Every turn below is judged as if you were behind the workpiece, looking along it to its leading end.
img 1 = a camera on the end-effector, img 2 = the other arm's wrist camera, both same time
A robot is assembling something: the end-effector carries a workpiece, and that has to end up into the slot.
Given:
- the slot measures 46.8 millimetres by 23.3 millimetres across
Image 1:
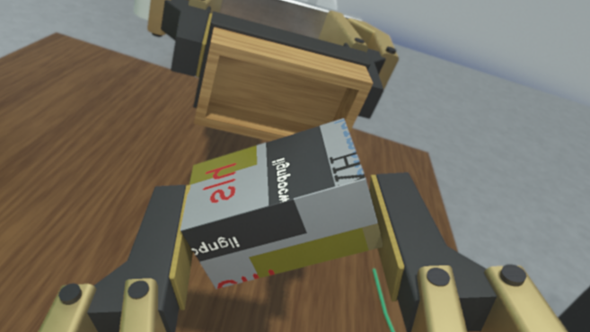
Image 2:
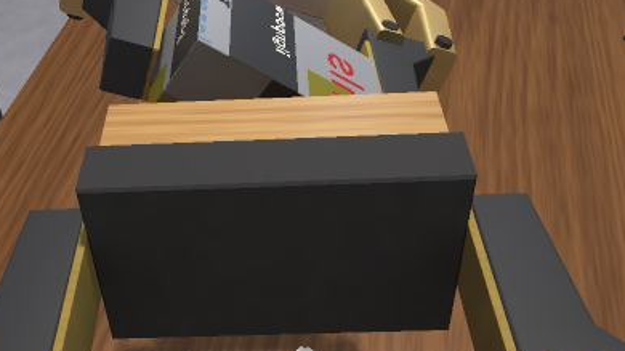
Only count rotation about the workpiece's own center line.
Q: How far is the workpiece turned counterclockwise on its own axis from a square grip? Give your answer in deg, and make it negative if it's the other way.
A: 15
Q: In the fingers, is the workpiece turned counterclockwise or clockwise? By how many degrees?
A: 15 degrees counterclockwise
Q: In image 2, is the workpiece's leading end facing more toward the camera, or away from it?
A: Toward
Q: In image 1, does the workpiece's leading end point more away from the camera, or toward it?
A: Away
